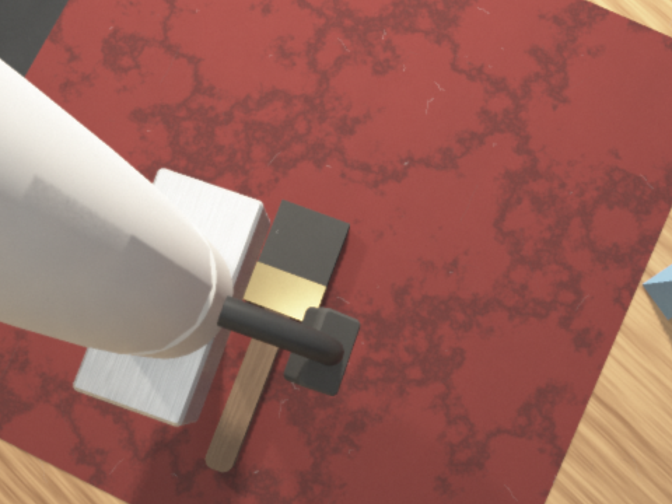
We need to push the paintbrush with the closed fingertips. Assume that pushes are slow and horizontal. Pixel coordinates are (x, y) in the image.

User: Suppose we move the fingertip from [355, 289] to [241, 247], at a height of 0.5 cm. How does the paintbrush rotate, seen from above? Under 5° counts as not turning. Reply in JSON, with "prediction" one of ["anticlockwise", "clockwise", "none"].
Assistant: {"prediction": "anticlockwise"}
